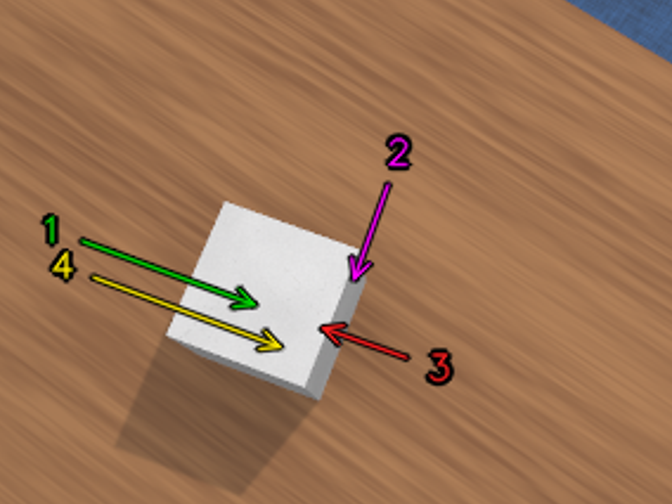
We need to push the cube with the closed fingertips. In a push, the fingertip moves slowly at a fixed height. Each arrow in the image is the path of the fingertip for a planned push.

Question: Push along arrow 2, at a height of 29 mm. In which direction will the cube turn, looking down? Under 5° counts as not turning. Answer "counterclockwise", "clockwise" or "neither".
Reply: clockwise
